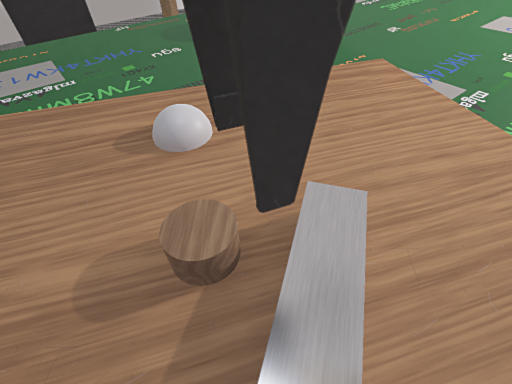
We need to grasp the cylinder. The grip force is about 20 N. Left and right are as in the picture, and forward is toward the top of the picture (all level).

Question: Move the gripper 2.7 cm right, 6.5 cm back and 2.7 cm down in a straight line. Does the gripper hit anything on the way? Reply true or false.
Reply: false
